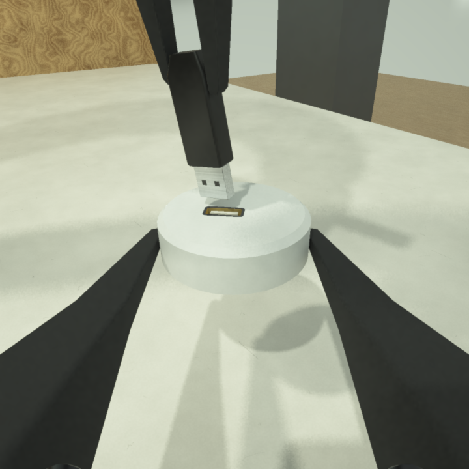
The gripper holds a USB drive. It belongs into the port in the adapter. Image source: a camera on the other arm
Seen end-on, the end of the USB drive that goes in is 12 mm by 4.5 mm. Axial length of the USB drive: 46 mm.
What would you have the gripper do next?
Swing the USB drive's rear end 8° right, pivoting on its tip. Roll it 24° counterclockwise, as seen from its rear end. Shift the USB drive 2 mm right and 3 mm to the near side. Then guide it straight in.
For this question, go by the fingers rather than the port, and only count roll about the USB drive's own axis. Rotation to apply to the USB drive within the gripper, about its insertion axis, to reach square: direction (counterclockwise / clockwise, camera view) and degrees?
clockwise, 9°
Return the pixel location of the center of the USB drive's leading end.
(217, 195)
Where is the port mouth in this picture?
(223, 211)
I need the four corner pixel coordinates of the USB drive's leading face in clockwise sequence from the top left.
(200, 197), (207, 191), (235, 194), (228, 200)
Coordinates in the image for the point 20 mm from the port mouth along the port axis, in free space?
(221, 156)
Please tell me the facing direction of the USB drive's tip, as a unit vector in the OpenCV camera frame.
[0.17, 0.86, 0.48]
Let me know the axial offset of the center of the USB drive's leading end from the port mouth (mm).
5
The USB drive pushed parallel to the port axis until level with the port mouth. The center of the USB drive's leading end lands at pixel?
(218, 208)
